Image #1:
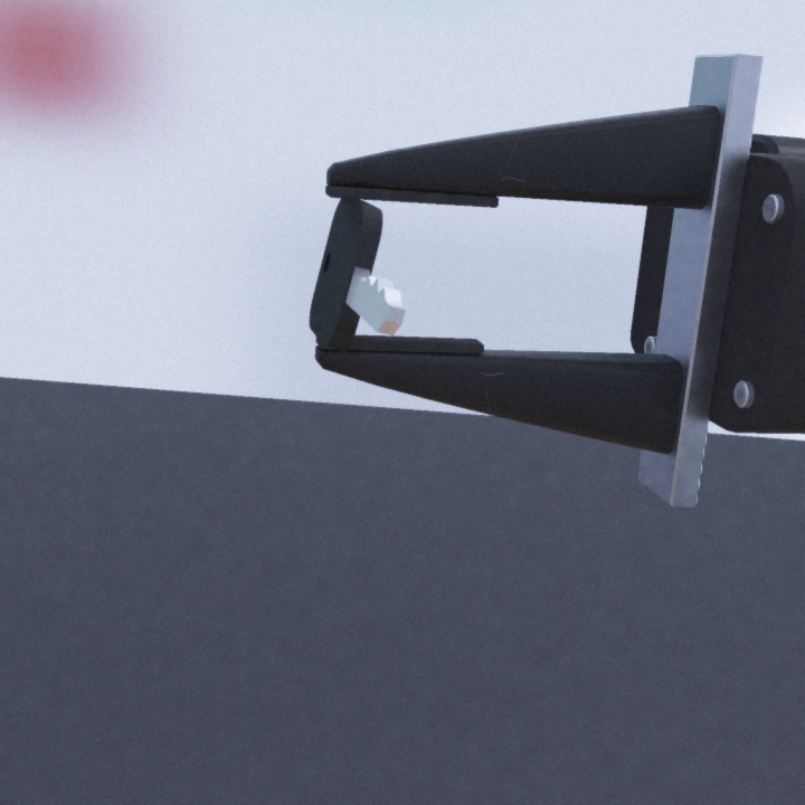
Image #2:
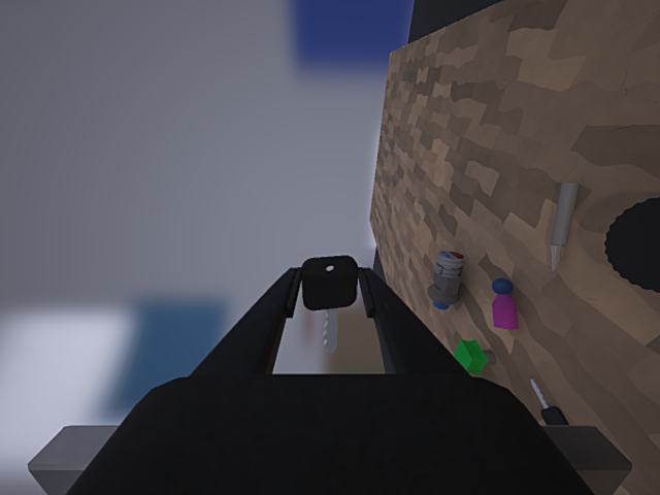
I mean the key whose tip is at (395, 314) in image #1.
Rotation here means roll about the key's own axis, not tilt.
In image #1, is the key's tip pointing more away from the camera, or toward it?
Toward

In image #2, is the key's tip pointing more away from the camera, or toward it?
Away

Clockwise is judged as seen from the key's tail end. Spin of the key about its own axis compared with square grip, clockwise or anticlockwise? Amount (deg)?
11° anticlockwise
